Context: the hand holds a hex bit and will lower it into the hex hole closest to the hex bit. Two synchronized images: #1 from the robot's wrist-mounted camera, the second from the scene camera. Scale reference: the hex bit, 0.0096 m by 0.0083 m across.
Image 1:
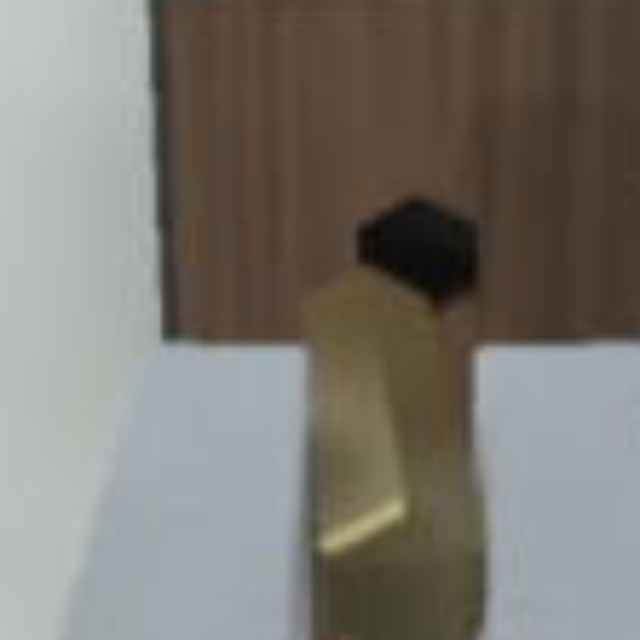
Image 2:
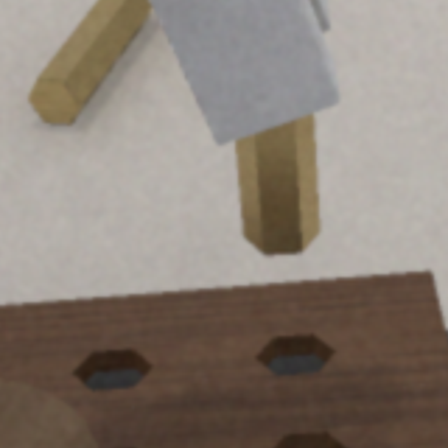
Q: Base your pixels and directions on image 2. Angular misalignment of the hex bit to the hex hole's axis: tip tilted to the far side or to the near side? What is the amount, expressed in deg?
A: Far side, 4°

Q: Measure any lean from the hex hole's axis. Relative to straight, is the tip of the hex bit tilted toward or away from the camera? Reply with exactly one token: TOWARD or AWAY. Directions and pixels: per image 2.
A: AWAY

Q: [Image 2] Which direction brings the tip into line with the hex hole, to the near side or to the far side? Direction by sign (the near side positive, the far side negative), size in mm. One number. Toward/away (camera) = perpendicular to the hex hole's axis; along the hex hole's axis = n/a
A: 3.6

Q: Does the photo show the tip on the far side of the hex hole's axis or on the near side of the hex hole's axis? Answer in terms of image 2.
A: Far side

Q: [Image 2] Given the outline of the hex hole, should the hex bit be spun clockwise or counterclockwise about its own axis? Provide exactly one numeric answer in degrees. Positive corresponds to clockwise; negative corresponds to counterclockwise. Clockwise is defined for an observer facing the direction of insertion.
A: -1
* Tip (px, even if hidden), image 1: [363, 329]
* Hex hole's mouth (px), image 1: [417, 259]
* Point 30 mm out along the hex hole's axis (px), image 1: [419, 397]
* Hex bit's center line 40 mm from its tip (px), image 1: [401, 573]
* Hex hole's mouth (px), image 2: [295, 354]
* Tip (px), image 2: [282, 238]
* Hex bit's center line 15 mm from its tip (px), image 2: [274, 132]
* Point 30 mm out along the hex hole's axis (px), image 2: [280, 141]
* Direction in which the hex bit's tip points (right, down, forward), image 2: [0.01, 0.73, 0.68]
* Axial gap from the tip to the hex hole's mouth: 14.8 mm
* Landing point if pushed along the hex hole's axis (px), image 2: [289, 339]
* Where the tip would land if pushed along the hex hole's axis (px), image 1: [367, 267]

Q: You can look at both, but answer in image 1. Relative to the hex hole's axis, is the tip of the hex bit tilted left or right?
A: Left
